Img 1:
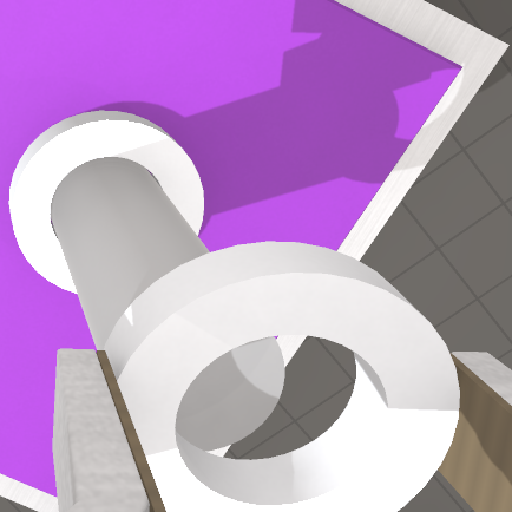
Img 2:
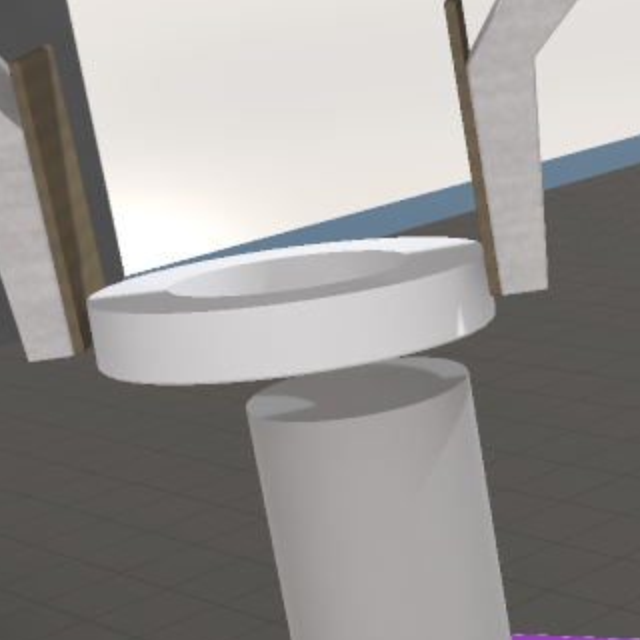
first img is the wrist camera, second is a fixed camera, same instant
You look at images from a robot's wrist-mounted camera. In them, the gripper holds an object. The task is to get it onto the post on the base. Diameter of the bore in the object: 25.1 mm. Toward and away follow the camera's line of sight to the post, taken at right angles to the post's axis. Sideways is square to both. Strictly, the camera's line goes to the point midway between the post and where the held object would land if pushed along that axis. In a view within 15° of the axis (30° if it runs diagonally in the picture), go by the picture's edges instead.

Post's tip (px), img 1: x=198, y=380
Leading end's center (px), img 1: x=256, y=382
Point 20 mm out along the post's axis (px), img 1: x=260, y=495
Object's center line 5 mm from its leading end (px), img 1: x=273, y=410
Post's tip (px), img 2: x=357, y=388
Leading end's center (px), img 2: x=299, y=338
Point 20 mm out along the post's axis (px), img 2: x=325, y=206
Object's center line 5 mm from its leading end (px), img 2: x=292, y=291
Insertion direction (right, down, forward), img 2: [0.13, 0.94, 0.32]
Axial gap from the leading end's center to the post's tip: 7.4 mm
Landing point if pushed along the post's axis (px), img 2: x=312, y=406
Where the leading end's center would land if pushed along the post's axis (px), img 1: x=233, y=346

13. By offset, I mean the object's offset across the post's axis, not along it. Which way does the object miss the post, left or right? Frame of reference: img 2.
left

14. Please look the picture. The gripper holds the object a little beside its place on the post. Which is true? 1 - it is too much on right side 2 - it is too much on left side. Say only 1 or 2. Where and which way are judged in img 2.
2

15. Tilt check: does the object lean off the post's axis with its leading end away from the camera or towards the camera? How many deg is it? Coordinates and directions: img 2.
Towards, 3°

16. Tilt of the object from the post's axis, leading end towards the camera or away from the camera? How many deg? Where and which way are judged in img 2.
Towards, 3°

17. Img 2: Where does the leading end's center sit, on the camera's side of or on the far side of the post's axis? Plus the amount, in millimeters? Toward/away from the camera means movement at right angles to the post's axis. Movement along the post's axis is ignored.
Camera's side, 4.8 mm

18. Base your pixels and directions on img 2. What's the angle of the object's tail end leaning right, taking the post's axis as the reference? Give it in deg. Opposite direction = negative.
2

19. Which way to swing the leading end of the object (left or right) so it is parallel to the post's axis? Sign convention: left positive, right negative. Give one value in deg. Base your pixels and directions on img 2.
-2
